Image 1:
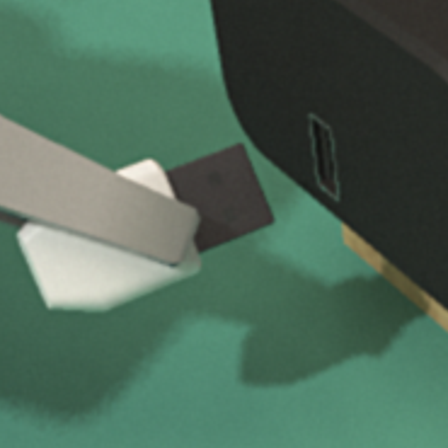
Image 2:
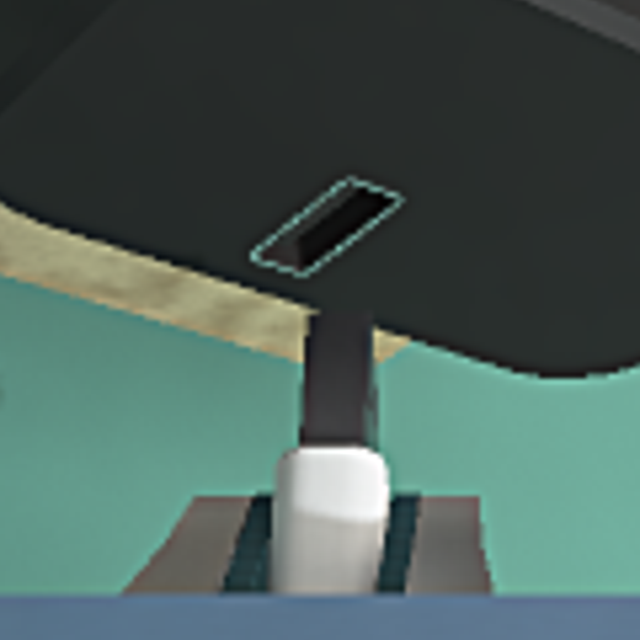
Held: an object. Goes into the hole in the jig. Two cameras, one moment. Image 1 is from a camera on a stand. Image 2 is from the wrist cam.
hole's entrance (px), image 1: (324, 157)
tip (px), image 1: (255, 183)
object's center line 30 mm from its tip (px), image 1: (49, 265)
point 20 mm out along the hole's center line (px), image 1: (204, 215)
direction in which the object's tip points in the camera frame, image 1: [0.83, -0.39, 0.39]
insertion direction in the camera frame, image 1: [0.76, -0.44, 0.47]
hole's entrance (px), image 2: (325, 228)
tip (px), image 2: (343, 354)
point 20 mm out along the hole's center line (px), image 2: (342, 466)
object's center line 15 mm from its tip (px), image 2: (334, 538)
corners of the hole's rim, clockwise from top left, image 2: (251, 256), (348, 180), (400, 199), (303, 273)
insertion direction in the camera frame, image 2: [-0.10, -0.86, 0.50]
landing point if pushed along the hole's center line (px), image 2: (333, 221)
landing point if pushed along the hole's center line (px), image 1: (323, 151)
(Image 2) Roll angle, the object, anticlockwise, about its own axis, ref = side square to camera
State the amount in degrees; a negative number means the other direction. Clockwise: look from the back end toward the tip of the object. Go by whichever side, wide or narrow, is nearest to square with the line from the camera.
5
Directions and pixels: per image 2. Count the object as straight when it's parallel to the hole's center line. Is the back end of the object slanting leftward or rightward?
It slants leftward.
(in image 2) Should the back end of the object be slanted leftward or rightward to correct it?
It should be slanted rightward.
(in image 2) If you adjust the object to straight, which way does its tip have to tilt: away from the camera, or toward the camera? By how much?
Toward the camera, 4 degrees
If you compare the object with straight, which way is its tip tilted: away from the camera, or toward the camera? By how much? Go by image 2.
Away from the camera, 4 degrees
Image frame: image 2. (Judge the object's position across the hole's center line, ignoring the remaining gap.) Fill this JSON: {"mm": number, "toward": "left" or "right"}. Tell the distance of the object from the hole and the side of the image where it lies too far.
{"mm": 0.7, "toward": "right"}
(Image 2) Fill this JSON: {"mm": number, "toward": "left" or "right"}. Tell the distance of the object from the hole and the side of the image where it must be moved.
{"mm": 0.7, "toward": "left"}
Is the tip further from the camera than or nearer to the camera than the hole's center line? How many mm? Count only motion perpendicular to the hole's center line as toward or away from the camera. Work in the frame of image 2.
nearer, 0.9 mm
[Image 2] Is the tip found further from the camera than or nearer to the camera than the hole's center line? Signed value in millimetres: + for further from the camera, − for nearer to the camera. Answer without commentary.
-0.9
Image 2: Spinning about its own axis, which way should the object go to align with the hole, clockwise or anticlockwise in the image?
It should go clockwise.
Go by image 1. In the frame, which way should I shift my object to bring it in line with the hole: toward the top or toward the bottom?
bottom
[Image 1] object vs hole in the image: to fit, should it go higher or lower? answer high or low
low
